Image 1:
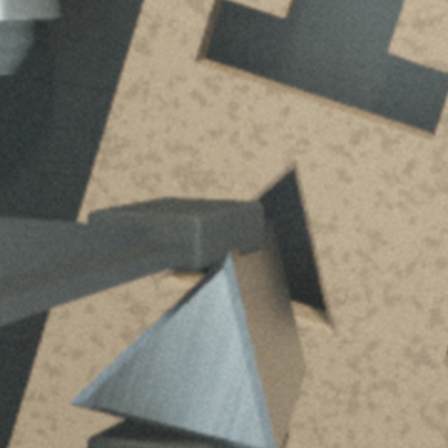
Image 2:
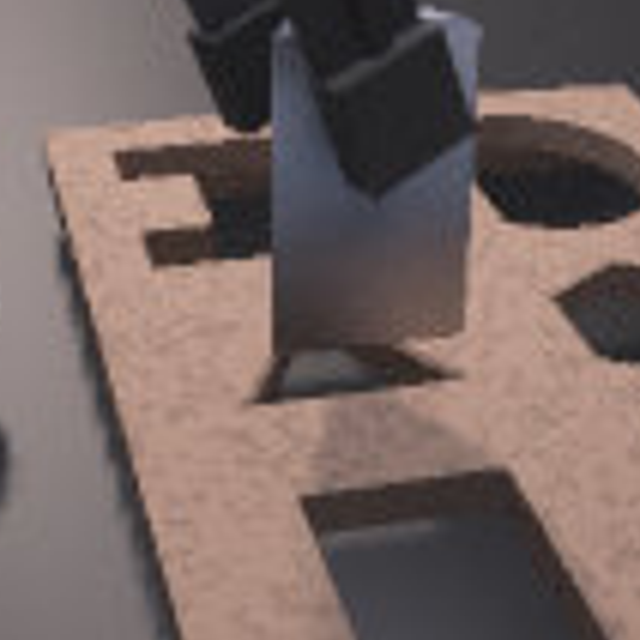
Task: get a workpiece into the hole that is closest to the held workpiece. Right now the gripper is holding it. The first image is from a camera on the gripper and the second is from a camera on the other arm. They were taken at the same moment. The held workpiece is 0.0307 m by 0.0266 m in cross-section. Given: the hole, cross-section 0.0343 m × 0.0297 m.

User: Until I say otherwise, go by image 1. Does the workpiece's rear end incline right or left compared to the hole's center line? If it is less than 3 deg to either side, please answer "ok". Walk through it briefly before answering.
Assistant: Leading end at [244, 301]
50 mm back along its center line: [191, 372]
If it were straight, that would be at [166, 422]
The difference has a component of 25.4 px right
At about 7.1 px/mm, that's 25.4 / 7.1 = 3.6 mm
Its rear end leans asin(3.6 / 50) = 4° that way, so its leading end points left
=> right
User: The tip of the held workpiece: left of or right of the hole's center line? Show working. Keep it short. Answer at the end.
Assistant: Leading end at [244, 301], hole at [263, 258]
Gap along the axis ≈ 9.1 mm
Pushed straight in, it lands at [254, 285]
Its miss has a component of 10.5 px left
Scale that way ≈ 4.96 px/mm
Offset = 10.5 / 4.96 = 2.1 mm
=> left
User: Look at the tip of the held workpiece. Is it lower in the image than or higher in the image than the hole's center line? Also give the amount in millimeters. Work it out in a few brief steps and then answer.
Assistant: Leading end at [244, 301], hole at [263, 258]
Gap along the axis ≈ 9.1 mm
Pushed straight in, it lands at [254, 285]
Its miss has a component of 26.7 px down in the image
Scale that way ≈ 4.77 px/mm
Offset = 26.7 / 4.77 = 5.6 mm
=> lower, 5.6 mm
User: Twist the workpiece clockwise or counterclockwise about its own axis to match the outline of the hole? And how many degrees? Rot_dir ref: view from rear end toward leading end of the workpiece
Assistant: clockwise, 2 deg
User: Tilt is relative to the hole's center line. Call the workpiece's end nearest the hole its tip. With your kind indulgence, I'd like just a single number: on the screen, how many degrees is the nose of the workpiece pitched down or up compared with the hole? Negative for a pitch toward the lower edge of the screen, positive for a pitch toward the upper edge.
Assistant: -8°
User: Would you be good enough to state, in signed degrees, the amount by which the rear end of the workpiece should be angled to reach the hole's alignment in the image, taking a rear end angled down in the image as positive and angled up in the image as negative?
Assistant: +8°
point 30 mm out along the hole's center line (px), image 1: [228, 311]
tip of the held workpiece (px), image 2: [351, 327]
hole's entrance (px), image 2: [339, 355]
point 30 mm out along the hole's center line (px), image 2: [347, 191]
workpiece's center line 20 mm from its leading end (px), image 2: [354, 206]
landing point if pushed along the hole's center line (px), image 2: [348, 375]
